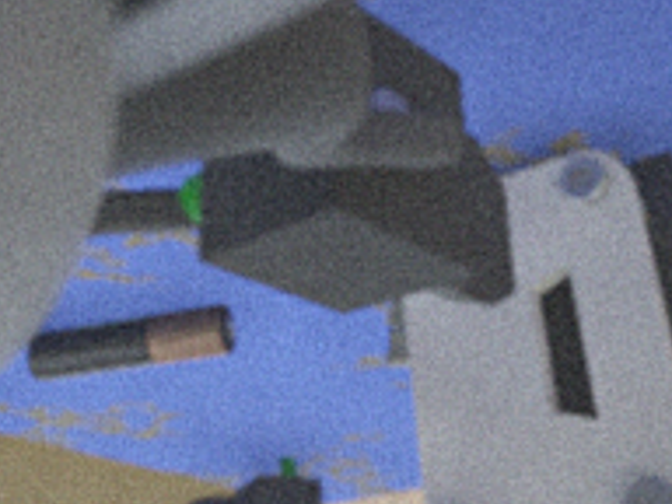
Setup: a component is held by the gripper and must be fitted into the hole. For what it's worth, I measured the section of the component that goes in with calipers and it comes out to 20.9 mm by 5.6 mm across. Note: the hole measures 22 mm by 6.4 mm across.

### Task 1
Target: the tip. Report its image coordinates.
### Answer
(498, 243)
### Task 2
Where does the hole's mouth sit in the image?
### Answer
(560, 343)
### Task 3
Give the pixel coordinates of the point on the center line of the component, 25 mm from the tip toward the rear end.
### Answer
(363, 174)
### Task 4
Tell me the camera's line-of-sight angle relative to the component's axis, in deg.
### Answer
38°
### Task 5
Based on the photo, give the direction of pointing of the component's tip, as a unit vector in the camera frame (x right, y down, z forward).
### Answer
[0.71, 0.33, 0.63]
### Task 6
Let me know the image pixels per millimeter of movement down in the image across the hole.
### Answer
7.3
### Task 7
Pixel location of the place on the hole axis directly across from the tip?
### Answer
(483, 297)
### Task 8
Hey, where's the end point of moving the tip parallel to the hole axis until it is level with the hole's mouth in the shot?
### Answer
(573, 295)
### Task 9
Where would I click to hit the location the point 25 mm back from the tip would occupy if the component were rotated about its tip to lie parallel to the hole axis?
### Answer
(385, 165)
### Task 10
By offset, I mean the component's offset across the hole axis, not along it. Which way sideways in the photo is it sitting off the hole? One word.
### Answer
right
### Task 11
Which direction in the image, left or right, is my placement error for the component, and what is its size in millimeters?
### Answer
Right, 2.7 mm
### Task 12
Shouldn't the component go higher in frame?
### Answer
No
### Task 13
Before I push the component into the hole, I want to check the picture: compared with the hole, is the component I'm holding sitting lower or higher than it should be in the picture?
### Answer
higher
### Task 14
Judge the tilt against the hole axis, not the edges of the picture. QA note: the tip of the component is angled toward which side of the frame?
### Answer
Right
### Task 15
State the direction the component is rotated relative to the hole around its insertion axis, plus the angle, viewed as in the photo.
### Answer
clockwise, 3°
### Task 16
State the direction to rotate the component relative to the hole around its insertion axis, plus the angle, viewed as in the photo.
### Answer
counterclockwise, 3°
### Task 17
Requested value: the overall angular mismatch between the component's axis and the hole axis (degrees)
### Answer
6°
